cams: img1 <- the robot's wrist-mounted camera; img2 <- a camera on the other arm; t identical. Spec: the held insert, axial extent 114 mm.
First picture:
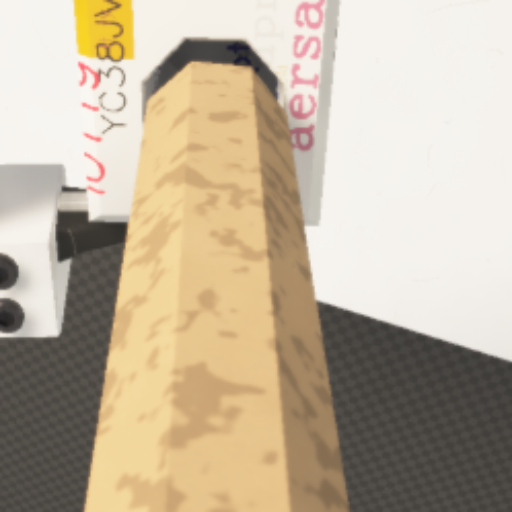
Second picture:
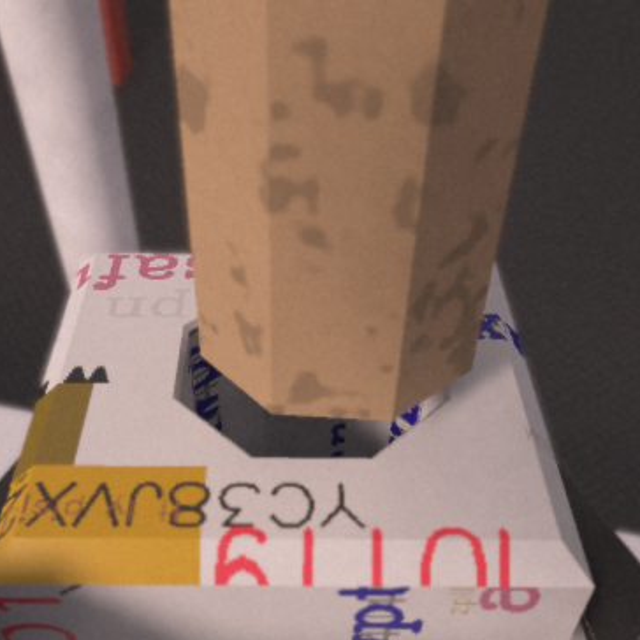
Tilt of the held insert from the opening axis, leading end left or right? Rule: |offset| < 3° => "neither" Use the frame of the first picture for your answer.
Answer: neither

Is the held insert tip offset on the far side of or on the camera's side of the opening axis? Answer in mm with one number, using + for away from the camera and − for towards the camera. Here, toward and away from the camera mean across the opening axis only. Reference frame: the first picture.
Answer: 2

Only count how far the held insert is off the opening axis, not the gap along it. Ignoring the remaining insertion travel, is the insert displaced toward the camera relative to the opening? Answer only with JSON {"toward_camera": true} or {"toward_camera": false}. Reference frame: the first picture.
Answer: {"toward_camera": false}

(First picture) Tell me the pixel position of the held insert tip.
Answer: [215, 135]

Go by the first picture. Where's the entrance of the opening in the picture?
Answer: [214, 114]

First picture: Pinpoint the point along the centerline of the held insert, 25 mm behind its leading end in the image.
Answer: [214, 209]

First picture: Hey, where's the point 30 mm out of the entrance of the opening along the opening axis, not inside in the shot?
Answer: [209, 200]

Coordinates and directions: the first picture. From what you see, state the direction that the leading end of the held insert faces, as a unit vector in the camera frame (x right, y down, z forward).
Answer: [0.00, -0.65, 0.76]

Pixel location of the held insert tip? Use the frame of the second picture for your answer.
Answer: [337, 328]

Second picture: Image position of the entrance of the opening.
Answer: [310, 360]

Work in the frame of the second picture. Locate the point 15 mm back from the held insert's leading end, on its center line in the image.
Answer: [347, 145]

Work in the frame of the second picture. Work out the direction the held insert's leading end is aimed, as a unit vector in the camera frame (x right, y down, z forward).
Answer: [0.00, 0.72, 0.69]

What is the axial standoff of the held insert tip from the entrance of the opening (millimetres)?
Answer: 3 mm

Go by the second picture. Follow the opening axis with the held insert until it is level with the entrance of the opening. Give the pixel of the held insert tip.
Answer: [335, 358]

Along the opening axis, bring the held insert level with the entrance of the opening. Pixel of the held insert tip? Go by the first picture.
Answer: [215, 127]

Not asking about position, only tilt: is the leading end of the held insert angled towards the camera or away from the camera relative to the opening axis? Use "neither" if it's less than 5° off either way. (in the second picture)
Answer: neither
